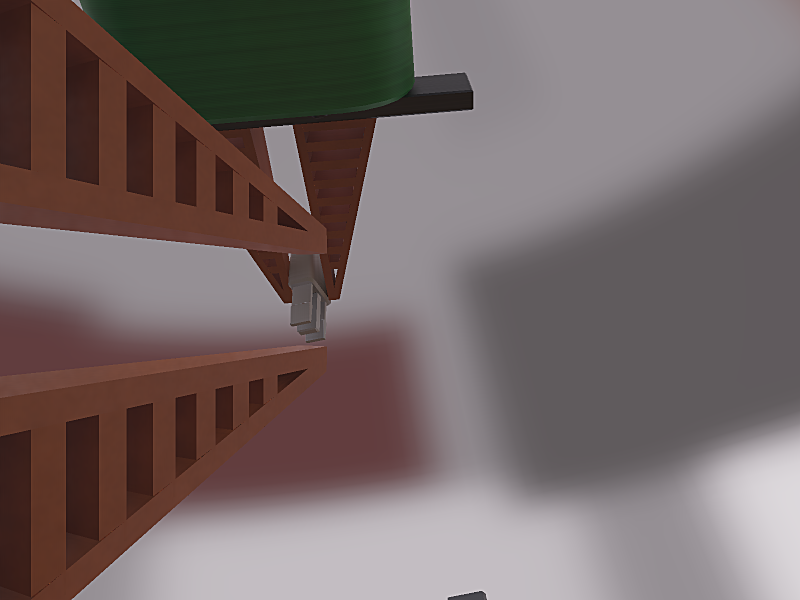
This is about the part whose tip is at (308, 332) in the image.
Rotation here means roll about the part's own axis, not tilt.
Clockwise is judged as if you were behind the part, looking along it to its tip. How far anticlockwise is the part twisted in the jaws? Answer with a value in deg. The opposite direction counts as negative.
-13
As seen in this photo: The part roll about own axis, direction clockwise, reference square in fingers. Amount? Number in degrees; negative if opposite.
-13
